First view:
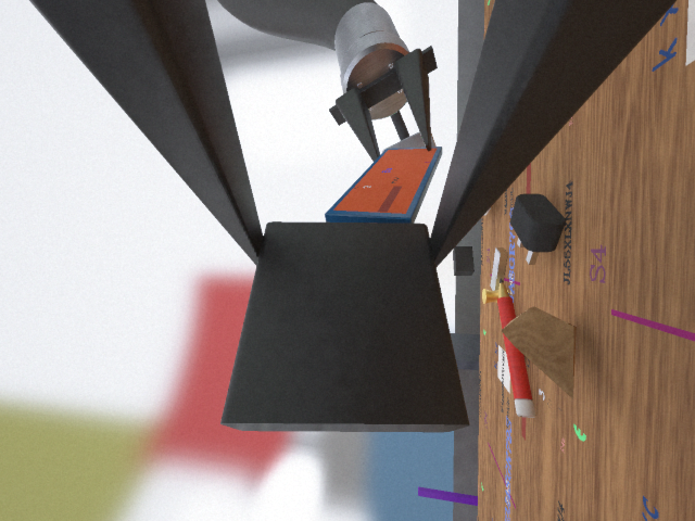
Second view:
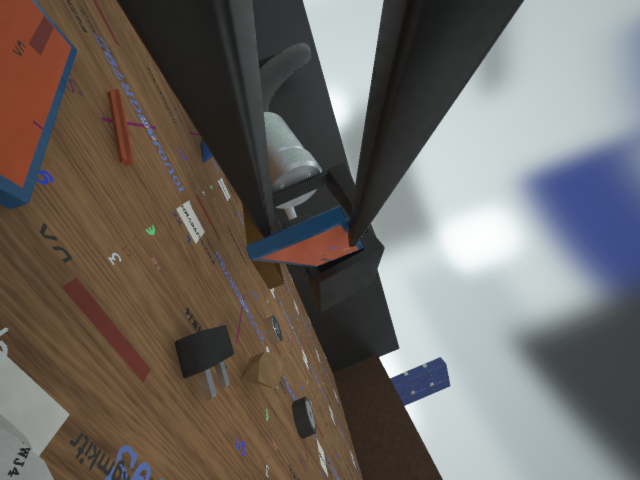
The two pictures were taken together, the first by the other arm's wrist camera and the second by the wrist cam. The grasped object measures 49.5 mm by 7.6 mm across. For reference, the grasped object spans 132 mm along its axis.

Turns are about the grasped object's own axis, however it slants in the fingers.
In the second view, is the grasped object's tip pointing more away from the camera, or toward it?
Away
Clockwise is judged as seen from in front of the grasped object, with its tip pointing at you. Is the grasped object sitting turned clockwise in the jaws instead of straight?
Yes
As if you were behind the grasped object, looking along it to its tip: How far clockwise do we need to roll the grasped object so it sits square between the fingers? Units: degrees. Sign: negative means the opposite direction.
22
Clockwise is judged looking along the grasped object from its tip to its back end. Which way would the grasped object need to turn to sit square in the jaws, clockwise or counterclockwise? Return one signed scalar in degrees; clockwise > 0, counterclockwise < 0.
-22
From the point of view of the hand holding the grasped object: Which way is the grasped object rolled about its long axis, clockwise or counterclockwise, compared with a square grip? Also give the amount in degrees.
Counterclockwise, 22°
